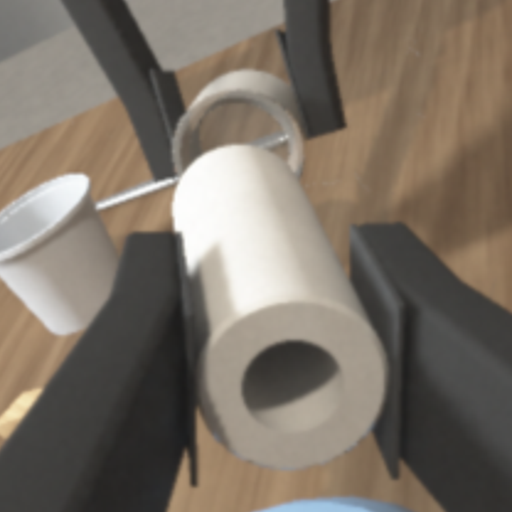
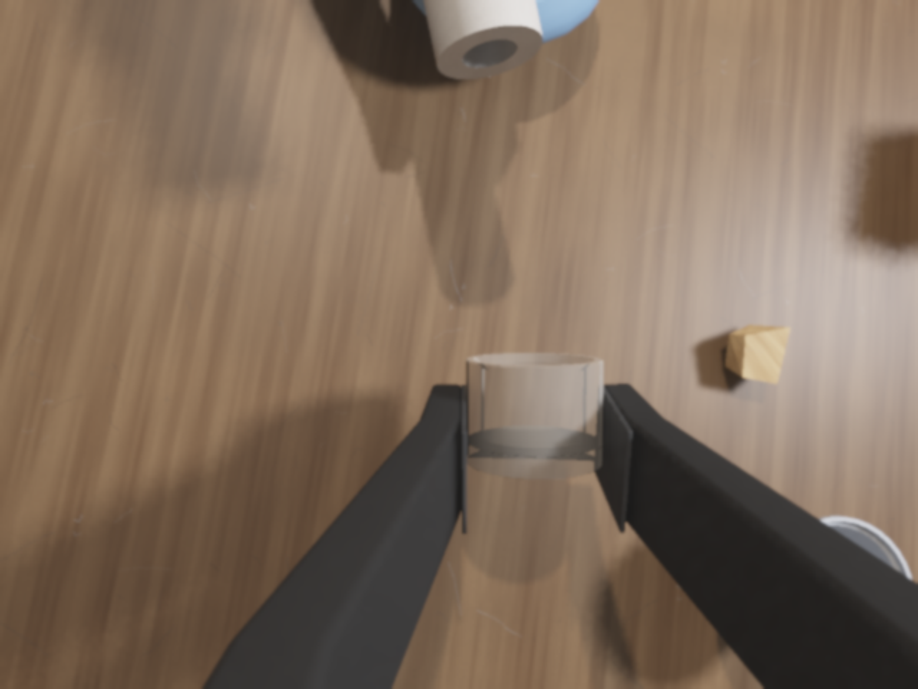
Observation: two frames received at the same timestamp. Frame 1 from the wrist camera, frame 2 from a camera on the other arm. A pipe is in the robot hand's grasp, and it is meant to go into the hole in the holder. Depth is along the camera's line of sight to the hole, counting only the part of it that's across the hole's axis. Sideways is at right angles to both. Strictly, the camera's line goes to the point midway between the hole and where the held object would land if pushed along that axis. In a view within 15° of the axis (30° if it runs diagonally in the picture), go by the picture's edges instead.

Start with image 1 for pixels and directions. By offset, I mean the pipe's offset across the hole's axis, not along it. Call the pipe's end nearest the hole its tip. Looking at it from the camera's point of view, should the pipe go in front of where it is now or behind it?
behind
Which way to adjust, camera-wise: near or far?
Far.
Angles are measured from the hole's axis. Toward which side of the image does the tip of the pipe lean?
Left
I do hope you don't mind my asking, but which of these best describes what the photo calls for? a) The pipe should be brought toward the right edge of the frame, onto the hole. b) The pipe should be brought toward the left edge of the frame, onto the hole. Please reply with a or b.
b
